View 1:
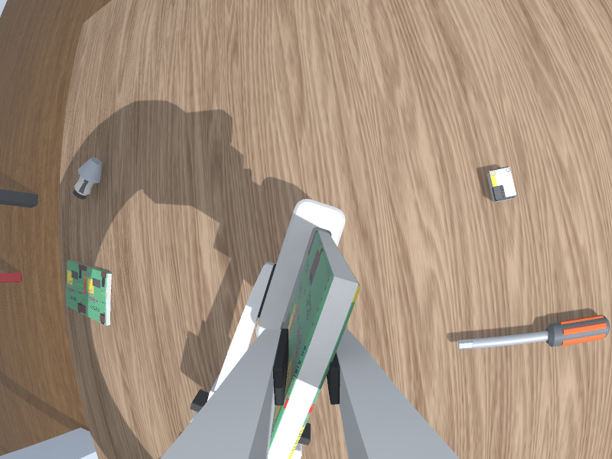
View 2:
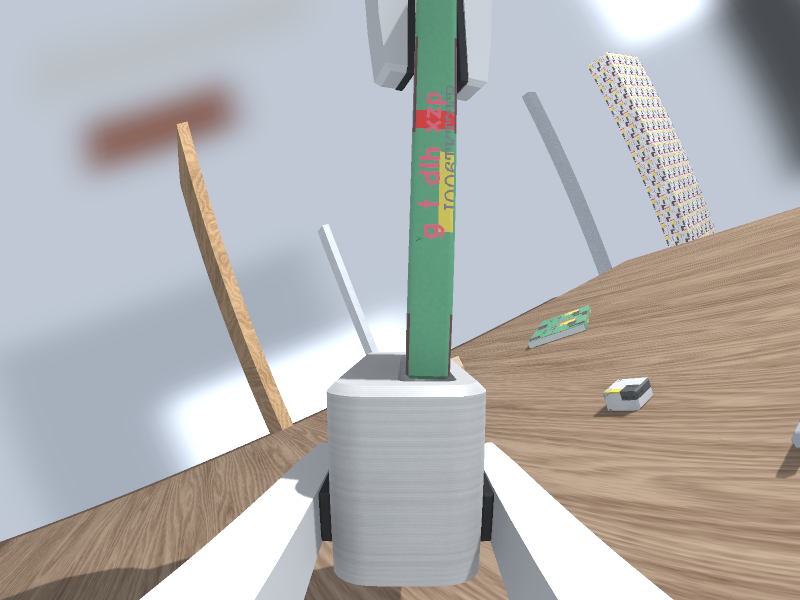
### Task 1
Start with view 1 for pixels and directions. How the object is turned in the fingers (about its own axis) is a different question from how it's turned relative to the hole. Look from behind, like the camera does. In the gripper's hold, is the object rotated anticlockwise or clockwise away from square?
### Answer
It's rotated clockwise by 19 degrees.

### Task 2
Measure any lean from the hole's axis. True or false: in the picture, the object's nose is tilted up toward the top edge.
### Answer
True

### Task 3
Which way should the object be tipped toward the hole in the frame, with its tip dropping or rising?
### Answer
dropping

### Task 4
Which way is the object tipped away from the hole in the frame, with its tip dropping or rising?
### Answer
rising
